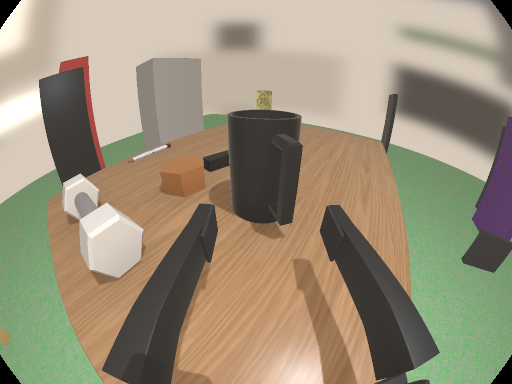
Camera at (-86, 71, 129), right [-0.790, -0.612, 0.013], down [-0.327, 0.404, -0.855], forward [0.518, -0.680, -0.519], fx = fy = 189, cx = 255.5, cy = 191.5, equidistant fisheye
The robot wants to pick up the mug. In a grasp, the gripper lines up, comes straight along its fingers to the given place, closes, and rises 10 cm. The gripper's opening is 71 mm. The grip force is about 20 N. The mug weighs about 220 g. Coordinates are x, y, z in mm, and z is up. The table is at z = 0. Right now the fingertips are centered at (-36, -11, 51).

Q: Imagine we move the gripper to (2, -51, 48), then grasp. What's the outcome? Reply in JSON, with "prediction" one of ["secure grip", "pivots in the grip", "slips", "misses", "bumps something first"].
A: {"prediction": "secure grip"}
